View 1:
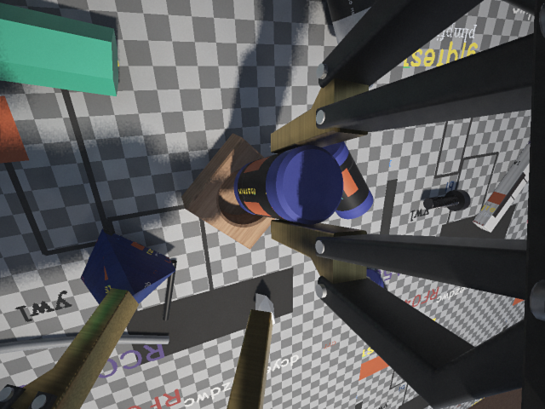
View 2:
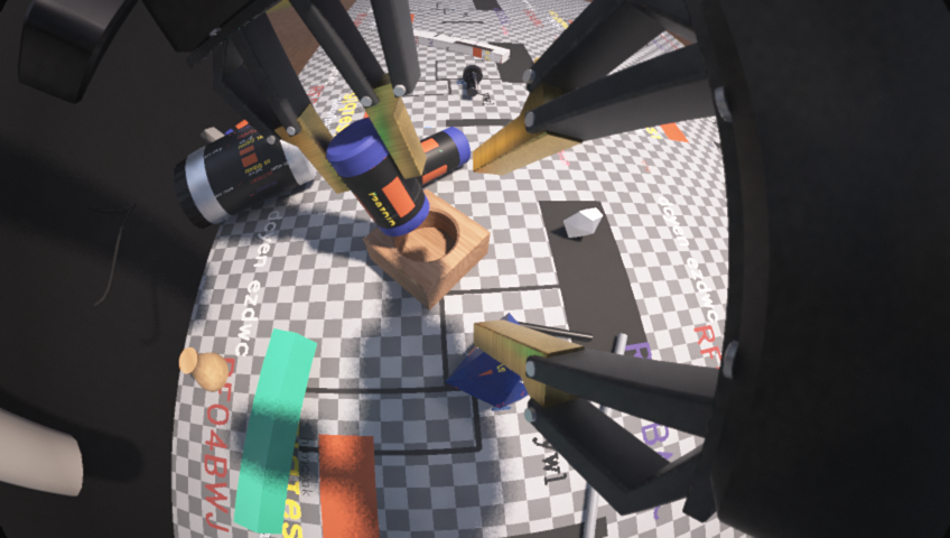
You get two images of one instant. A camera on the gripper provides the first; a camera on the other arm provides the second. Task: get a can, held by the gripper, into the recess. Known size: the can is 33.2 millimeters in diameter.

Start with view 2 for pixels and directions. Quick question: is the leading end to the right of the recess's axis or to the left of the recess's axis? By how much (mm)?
10.6 mm left
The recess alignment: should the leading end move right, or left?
Right
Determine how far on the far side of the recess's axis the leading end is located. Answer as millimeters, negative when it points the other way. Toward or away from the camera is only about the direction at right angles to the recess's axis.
4.9
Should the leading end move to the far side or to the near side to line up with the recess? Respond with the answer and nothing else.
Near side
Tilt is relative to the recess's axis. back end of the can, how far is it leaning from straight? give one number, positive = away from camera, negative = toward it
+6°
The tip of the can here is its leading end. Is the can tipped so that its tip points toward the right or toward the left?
Its tip points toward the right.
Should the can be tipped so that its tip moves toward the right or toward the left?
Its tip should move toward the left.
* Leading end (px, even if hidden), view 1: (258, 188)
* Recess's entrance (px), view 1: (248, 198)
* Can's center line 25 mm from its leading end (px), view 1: (276, 187)
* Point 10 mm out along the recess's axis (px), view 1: (252, 203)
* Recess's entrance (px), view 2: (425, 233)
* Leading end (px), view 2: (405, 216)
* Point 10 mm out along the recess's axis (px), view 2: (424, 223)
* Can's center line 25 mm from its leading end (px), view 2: (386, 186)
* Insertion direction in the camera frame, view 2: [-0.05, 0.51, 0.86]
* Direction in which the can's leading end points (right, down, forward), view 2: [0.27, 0.52, 0.81]
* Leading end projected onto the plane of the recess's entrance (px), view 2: (407, 229)
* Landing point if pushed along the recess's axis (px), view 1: (251, 181)
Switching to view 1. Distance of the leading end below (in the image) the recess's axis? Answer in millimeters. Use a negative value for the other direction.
-11.3
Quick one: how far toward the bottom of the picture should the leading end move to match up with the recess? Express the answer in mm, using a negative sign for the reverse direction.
11.3
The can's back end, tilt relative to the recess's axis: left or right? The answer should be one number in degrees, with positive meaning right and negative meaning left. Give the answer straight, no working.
3
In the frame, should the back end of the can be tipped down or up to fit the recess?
down
